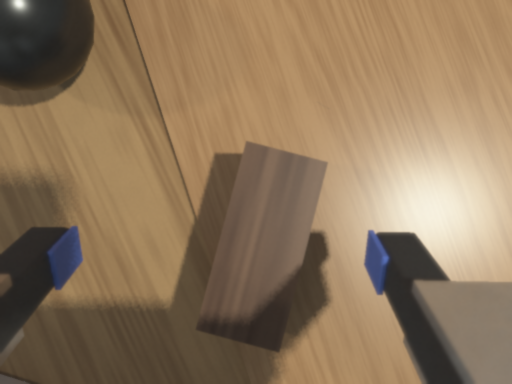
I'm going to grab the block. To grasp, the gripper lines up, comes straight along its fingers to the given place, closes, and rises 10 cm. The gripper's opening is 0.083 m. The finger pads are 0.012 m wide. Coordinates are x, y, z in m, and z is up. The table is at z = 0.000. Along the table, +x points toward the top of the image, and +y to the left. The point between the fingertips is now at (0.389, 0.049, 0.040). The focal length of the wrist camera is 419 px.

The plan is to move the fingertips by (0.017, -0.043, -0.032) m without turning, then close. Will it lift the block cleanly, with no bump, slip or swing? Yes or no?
No
